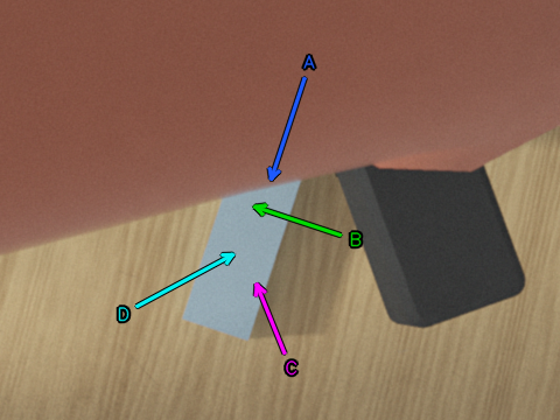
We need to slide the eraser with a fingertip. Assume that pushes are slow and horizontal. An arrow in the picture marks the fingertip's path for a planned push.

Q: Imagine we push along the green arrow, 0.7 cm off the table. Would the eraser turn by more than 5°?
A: Yes
